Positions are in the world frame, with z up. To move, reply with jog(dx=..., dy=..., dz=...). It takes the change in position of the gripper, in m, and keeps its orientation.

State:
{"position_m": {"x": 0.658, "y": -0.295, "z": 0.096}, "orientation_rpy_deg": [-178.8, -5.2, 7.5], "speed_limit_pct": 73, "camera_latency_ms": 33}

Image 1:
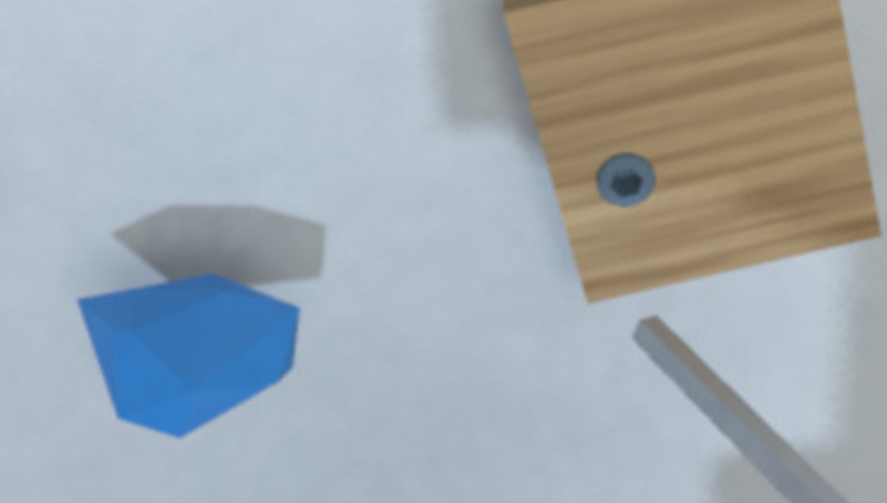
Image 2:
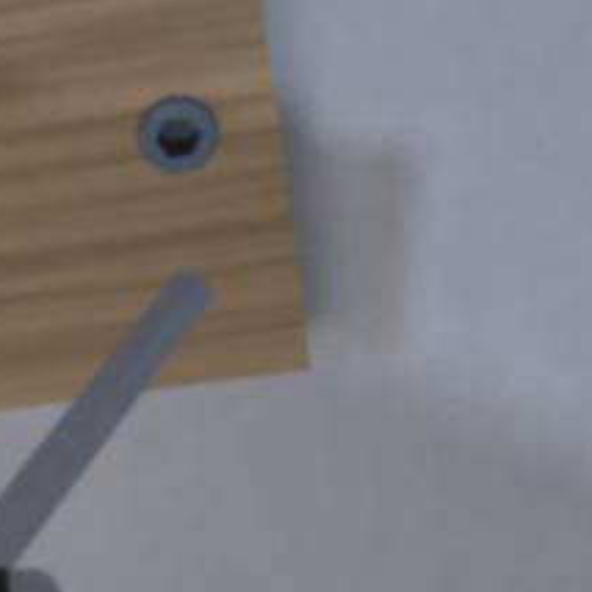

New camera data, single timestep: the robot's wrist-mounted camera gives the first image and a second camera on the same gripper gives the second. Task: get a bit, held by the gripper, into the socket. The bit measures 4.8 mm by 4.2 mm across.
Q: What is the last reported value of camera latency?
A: 33 ms
